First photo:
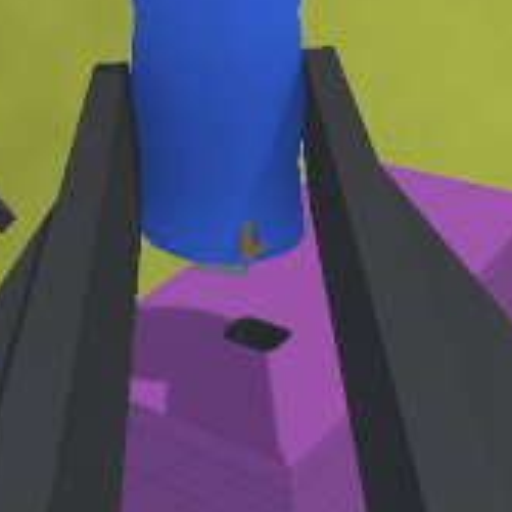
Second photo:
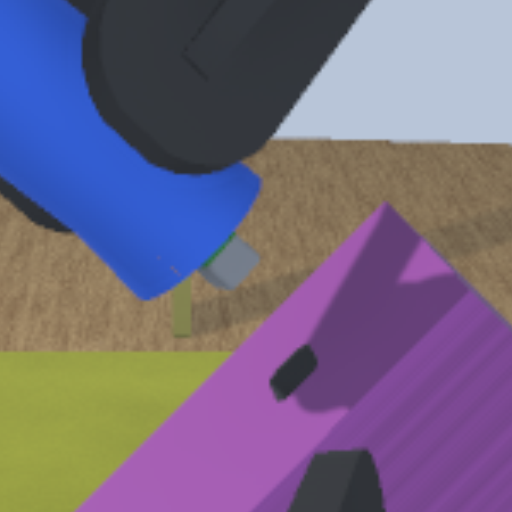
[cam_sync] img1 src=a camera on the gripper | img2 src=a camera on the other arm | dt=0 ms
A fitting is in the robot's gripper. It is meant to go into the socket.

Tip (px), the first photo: (222, 264)
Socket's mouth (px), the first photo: (256, 333)
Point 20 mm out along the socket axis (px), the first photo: (246, 182)
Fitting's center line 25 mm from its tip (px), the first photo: (217, 55)
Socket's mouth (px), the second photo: (293, 372)
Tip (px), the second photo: (238, 273)
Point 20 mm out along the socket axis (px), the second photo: (137, 232)
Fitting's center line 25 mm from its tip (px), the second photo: (28, 81)
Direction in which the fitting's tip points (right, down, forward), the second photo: [0.66, 0.66, 0.36]
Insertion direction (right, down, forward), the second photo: [0.64, 0.65, 0.41]
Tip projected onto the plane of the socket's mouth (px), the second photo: (322, 349)
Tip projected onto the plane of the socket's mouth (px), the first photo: (228, 345)
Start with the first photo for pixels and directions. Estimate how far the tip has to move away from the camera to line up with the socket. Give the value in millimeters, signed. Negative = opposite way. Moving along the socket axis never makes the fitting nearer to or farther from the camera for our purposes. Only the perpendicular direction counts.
+2.0
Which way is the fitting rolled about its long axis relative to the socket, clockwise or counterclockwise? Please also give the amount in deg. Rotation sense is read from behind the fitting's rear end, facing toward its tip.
Counterclockwise, 16.0 degrees
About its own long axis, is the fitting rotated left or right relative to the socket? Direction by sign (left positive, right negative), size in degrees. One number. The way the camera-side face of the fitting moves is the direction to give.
-16.0
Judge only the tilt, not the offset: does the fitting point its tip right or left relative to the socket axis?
Left
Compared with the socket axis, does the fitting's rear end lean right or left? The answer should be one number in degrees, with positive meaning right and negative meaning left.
+2.6
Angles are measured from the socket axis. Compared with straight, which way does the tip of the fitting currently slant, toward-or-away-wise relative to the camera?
Away from the camera
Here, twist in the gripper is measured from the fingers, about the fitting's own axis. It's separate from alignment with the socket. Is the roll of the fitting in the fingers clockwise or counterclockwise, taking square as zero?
Clockwise
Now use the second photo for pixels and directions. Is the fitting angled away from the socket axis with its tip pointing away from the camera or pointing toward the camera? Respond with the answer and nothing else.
Toward
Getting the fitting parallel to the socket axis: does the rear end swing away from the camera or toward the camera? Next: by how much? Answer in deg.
Toward, 3.0 degrees
